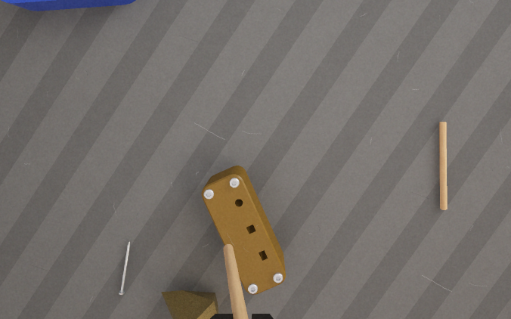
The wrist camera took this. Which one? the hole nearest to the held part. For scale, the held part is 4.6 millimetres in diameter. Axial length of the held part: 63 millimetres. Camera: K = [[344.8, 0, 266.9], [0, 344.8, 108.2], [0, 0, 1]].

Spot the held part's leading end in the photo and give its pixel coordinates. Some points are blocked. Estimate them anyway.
[228, 248]

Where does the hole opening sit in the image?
[238, 202]

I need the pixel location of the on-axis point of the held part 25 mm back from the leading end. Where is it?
[232, 273]

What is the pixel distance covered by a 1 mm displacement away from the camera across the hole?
1.5

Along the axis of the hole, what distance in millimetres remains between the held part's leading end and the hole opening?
61 mm

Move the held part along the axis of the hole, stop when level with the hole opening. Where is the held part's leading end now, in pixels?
[238, 204]

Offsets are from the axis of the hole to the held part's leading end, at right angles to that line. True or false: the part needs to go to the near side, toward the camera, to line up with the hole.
True

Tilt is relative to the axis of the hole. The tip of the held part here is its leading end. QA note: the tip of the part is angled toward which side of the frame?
Left

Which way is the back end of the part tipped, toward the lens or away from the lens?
Toward the lens

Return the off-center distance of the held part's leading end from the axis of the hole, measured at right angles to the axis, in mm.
1
